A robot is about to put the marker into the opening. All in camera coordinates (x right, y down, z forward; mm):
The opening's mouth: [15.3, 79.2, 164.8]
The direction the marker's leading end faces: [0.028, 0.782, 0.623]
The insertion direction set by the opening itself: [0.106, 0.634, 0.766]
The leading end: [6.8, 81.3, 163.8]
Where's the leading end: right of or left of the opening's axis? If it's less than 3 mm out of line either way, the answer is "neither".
left

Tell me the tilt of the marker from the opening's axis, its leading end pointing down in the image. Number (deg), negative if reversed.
12

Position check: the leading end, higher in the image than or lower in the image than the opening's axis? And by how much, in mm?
2.2 mm lower

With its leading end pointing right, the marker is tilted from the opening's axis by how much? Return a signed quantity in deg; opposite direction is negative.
-4
